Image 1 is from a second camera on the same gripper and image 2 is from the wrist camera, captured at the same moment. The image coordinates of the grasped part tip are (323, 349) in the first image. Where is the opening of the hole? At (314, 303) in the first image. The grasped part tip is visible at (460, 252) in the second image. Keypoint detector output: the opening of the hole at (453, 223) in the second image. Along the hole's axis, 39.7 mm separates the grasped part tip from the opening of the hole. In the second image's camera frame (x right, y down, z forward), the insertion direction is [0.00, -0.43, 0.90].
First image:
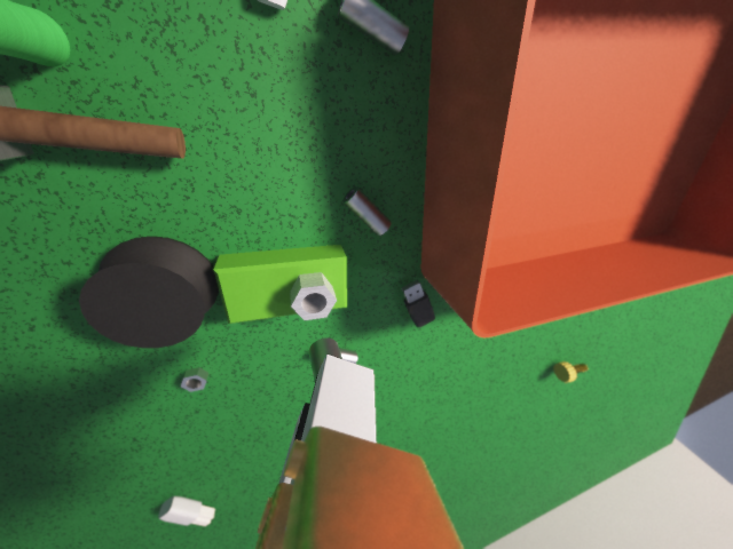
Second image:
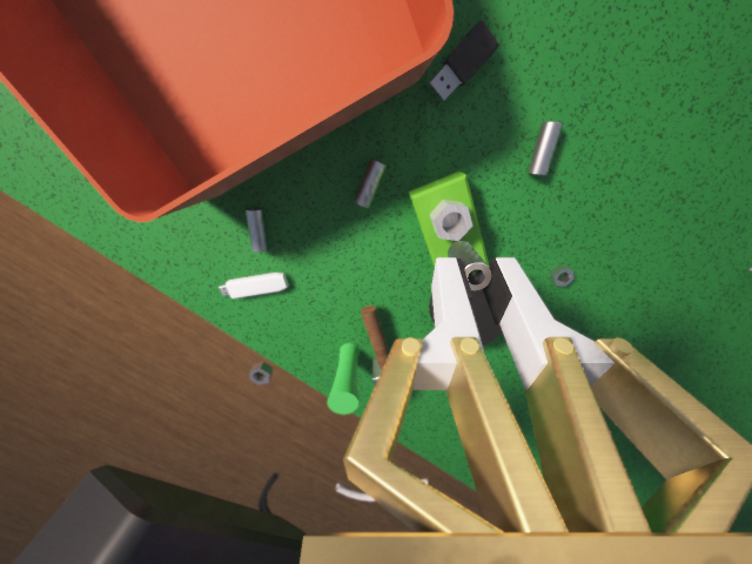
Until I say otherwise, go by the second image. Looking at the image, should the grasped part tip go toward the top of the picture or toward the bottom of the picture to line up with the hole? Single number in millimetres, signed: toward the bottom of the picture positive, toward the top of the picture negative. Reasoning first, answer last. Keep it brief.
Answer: Tip at (460, 252), hole at (453, 223)
Gap along the axis ≈ 39.7 mm
Pushed straight in, it lands at (442, 228)
Its miss has a component of 5.0 px toward the bottom of the picture
Scale that way ≈ 1.75 px/mm
Offset = 5.0 / 1.75 = 2.9 mm
Answer: -2.9
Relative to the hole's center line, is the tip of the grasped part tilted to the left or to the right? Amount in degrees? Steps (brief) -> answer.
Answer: Tip at (460, 252)
20 mm back along its center line: (471, 269)
If it were straight, that would be at (473, 271)
The difference has a component of 2.6 px to the left
At about 2.63 px/mm, that's 2.6 / 2.63 = 1.0 mm
Its tail end leans asin(1.0 / 20) = 3° that way, so its tip points to the right
Answer: 3 degrees right
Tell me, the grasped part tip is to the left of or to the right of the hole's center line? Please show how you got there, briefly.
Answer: Tip at (460, 252), hole at (453, 223)
Gap along the axis ≈ 39.7 mm
Pushed straight in, it lands at (442, 228)
Its miss has a component of 10.4 px to the left
Scale that way ≈ 1.77 px/mm
Offset = 10.4 / 1.77 = 5.9 mm
Answer: Left
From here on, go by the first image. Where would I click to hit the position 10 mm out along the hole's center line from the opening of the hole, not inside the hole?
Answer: (316, 315)
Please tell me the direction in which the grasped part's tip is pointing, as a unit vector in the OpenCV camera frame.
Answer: [-0.32, -0.44, 0.84]
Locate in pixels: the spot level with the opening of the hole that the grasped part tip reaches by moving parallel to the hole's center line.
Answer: (312, 292)
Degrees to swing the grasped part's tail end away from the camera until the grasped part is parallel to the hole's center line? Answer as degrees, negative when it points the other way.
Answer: 2
